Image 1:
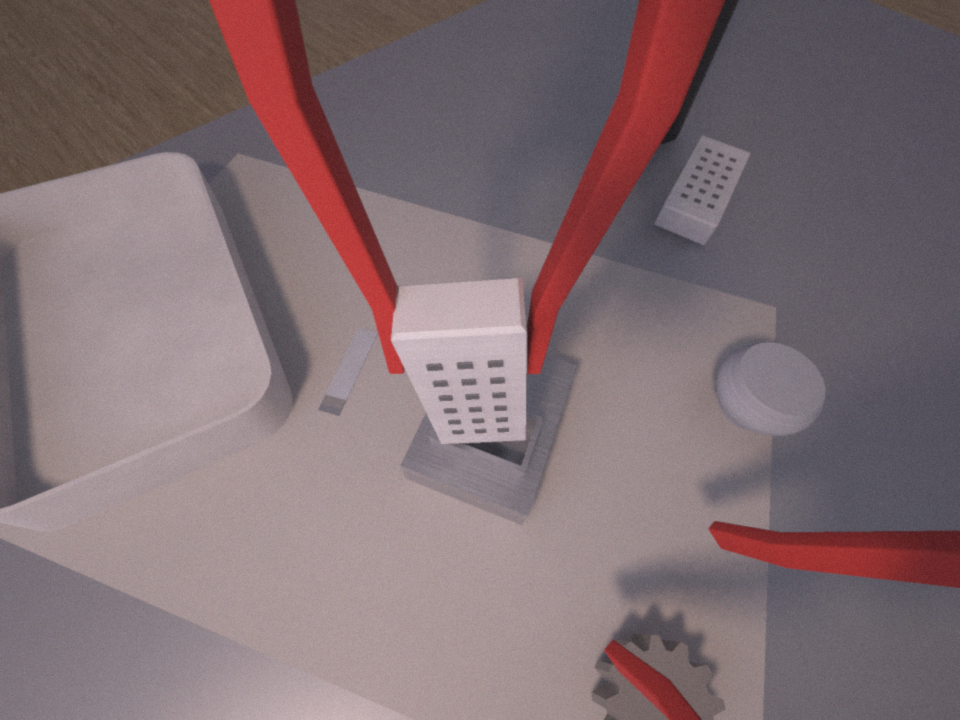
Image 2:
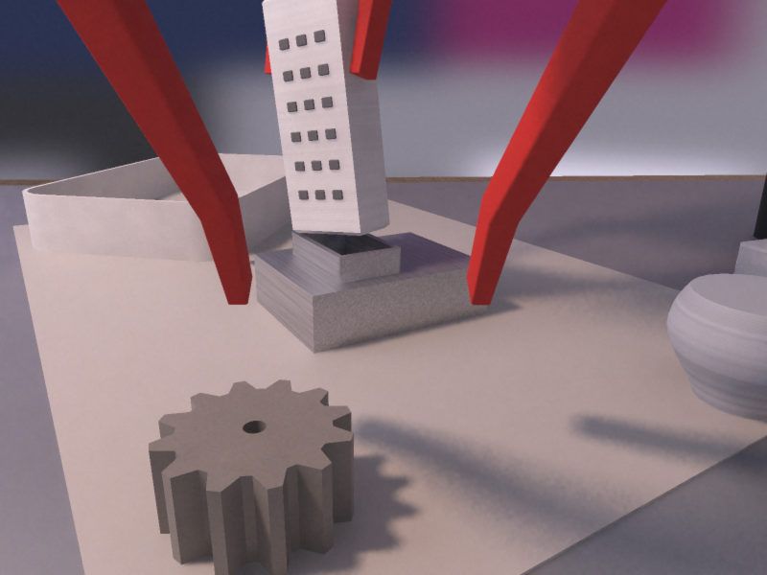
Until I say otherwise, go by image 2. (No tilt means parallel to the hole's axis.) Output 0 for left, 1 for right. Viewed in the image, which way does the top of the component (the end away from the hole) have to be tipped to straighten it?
1
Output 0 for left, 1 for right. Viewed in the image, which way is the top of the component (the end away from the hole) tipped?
0
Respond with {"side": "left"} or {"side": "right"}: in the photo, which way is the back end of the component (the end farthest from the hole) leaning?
{"side": "left"}
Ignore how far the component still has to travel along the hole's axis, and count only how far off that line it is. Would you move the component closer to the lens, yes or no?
Yes
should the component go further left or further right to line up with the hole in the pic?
further right
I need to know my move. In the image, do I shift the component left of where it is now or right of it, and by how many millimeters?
Right of it, 1.2 mm
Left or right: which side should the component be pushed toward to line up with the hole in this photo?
right
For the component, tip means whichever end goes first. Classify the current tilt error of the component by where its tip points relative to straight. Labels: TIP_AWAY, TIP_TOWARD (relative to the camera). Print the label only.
TIP_TOWARD
